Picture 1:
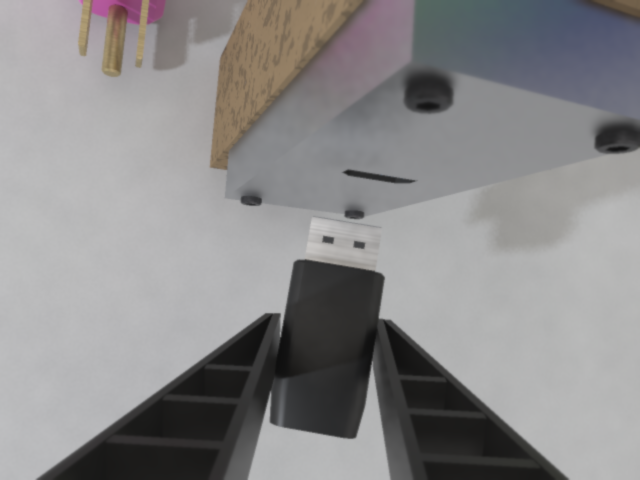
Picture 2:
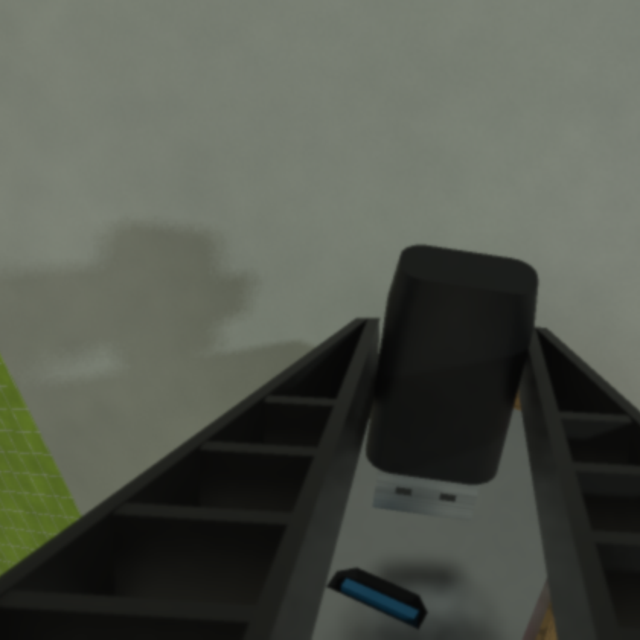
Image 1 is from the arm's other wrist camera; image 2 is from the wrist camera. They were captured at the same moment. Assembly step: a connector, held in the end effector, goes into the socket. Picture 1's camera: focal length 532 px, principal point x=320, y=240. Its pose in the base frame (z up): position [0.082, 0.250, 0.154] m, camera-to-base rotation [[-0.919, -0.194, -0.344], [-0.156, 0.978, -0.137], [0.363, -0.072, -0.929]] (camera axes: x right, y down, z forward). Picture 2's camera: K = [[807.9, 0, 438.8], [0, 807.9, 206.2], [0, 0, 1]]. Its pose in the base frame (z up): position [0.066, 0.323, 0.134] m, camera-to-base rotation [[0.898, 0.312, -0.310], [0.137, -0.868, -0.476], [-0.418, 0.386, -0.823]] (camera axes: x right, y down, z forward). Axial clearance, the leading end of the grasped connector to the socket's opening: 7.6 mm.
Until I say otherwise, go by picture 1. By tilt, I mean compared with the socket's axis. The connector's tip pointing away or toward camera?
away
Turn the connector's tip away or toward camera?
toward
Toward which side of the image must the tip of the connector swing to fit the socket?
Left
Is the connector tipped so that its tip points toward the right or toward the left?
Its tip points toward the right.
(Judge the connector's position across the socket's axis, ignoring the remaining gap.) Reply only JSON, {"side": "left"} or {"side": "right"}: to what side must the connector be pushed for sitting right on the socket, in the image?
{"side": "right"}
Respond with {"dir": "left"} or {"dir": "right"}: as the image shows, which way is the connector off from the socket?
{"dir": "left"}
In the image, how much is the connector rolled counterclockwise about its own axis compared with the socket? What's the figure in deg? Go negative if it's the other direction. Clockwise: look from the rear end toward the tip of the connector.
22
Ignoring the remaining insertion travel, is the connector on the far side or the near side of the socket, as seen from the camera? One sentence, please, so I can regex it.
It is on the far side.
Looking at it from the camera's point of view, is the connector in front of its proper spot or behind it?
behind
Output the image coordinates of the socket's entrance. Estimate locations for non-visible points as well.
x=377, y=177
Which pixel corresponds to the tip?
x=346, y=223
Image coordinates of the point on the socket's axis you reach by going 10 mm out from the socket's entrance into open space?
x=374, y=231
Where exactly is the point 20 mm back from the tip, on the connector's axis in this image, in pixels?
x=330, y=322
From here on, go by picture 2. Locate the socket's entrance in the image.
x=379, y=594
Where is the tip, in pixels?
x=422, y=502
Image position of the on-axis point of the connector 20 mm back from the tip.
x=443, y=397
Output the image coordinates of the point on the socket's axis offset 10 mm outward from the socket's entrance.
x=381, y=542
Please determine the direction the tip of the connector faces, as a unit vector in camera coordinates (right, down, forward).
[-0.15, 0.87, 0.48]
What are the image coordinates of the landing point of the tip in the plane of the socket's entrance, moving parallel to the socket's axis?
x=420, y=540
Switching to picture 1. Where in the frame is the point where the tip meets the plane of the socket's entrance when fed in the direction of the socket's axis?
x=349, y=186
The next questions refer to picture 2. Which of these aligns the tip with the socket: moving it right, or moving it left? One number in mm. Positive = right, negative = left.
-5.4
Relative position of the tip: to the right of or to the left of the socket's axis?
right
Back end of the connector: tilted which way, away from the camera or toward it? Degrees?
Toward the camera, 2°
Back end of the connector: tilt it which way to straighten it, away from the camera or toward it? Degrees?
Away from the camera, 2°
